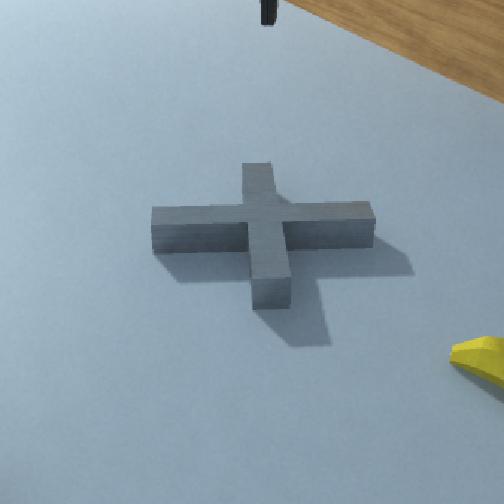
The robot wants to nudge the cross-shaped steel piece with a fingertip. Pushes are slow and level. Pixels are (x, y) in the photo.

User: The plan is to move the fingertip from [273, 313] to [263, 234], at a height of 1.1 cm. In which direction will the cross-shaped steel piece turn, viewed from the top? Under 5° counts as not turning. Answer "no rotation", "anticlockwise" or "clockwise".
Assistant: no rotation
